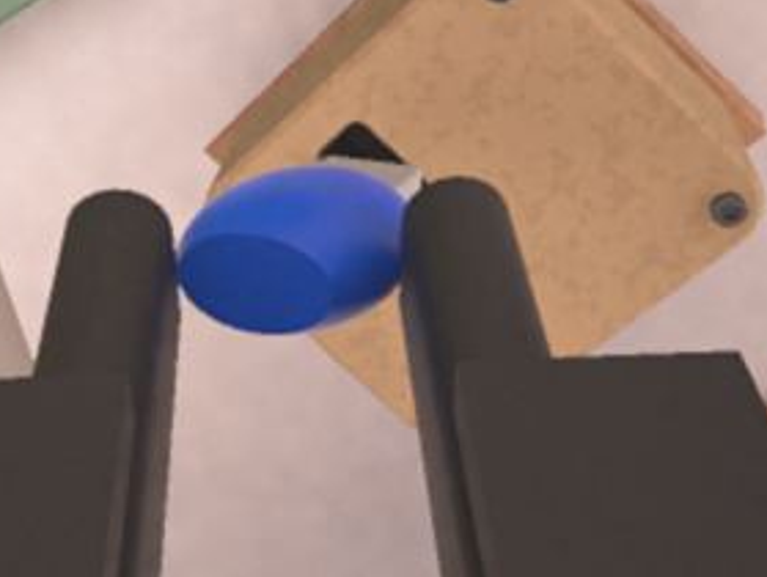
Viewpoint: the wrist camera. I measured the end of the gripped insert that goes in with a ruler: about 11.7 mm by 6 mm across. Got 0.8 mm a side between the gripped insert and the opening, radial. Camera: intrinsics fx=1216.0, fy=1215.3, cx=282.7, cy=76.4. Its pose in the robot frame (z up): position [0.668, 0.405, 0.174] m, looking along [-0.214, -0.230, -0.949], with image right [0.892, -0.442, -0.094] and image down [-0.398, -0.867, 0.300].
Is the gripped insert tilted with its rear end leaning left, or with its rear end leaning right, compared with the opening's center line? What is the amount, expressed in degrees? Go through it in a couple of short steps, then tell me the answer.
Tip at (373, 185)
30 mm back along its center line: (284, 258)
If it were straight, that would be at (347, 321)
The difference has a component of 73.3 px left
At about 10.34 px/mm, that's 73.3 / 10.34 = 7.1 mm
Its rear end leans asin(7.1 / 30) = 14° that way, so its tip points right
Answer: left, 14 deg
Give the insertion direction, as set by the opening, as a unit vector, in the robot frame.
[0.08, 0.03, -1.00]
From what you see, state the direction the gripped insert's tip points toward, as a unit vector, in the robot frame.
[0.18, -0.23, -0.95]
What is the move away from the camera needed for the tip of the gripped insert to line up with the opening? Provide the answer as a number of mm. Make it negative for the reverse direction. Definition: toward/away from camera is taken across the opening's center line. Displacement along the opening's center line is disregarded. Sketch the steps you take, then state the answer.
Tip at (373, 185), opening at (373, 173)
Gap along the axis ≈ 12.6 mm
Pushed straight in, it lands at (382, 142)
Its miss has a component of 33.1 px toward the camera
Scale that way ≈ 6.97 px/mm
Offset = 33.1 / 6.97 = 4.7 mm
Answer: +4.7
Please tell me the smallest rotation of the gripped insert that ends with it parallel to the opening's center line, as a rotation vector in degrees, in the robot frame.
[15, 6, 1]
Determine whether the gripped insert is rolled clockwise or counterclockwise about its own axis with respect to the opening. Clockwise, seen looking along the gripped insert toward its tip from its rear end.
counterclockwise
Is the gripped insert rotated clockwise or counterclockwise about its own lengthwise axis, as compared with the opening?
counterclockwise
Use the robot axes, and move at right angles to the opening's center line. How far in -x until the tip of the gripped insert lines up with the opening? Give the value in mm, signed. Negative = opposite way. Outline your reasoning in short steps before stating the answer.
Move right ≈ -0.4 mm, along [0.81, -0.58, 0.05]
Move away from the camera ≈ 4.7 mm, along [-0.58, -0.81, -0.07]
x: -0.4 × 0.81 + 4.7 × -0.58 = -3.0 mm
Answer: +3.0
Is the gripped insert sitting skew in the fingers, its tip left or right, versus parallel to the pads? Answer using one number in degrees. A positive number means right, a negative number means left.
+21
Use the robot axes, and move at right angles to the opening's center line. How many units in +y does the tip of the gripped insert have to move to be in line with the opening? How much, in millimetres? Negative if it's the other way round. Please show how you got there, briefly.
Move right ≈ -0.4 mm, along [0.81, -0.58, 0.05]
Move away from the camera ≈ 4.7 mm, along [-0.58, -0.81, -0.07]
y: -0.4 × -0.58 + 4.7 × -0.81 = -3.6 mm
Answer: -3.6
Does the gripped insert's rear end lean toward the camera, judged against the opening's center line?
yes
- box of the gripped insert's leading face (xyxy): [328, 156, 420, 214]
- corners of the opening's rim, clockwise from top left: (316, 157), (357, 121), (430, 190), (388, 225)
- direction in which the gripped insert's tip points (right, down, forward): [0.36, -0.16, 0.92]
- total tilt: 16 deg
